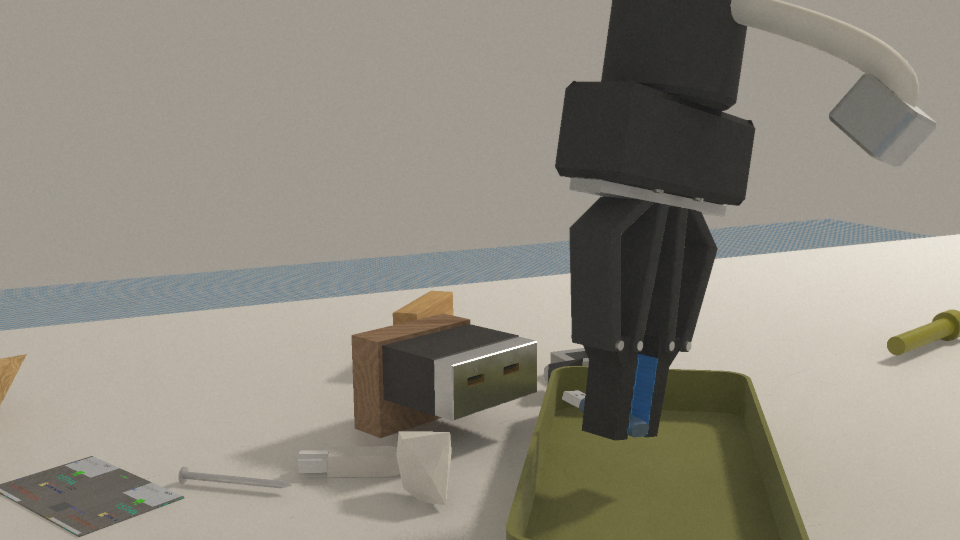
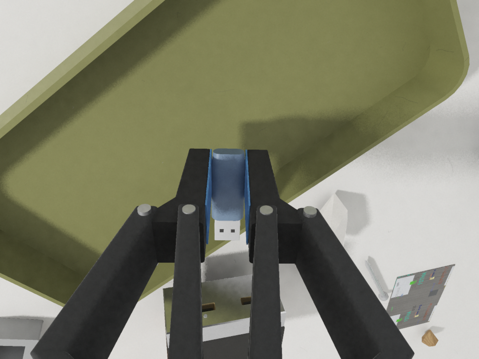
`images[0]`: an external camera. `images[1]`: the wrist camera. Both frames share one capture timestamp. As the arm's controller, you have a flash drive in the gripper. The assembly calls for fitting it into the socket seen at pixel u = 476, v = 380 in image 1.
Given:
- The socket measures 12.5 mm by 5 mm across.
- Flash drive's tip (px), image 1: [570, 394]
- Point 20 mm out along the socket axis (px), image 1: [503, 387]
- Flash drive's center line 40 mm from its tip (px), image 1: [632, 426]
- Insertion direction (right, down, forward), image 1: [-0.71, -0.13, 0.69]
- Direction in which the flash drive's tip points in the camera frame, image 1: [-0.68, -0.29, 0.68]
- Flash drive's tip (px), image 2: [227, 237]
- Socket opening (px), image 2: [251, 299]
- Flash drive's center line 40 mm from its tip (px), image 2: [228, 162]
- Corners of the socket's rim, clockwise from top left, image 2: [240, 297], [261, 294], [263, 301], [242, 305]
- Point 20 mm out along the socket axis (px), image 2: [253, 276]
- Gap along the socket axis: 52.0 mm
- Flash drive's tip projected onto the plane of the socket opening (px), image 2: [226, 303]
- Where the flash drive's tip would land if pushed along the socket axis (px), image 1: [495, 374]
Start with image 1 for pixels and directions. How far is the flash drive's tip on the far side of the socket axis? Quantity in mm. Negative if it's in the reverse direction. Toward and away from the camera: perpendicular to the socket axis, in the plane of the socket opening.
13.8
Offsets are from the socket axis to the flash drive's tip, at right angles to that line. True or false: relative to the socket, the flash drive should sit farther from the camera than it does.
False
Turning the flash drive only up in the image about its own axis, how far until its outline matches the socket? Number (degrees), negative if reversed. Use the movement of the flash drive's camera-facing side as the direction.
-12
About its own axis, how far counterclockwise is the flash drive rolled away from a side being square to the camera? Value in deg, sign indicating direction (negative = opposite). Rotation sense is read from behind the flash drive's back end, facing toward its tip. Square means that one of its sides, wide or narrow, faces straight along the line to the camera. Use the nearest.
18
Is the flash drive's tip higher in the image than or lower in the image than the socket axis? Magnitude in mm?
Higher, 5.6 mm
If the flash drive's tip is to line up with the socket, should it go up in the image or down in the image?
Down
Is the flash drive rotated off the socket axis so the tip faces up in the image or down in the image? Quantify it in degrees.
Up, 9°
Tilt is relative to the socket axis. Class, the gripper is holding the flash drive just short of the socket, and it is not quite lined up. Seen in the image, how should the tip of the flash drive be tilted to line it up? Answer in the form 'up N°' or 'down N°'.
down 9°
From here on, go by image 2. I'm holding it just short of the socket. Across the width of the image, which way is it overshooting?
To the left.
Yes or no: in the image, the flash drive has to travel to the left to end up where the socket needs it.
No
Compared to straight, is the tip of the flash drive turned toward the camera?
Yes
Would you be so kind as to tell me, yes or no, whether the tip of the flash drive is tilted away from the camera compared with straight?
No
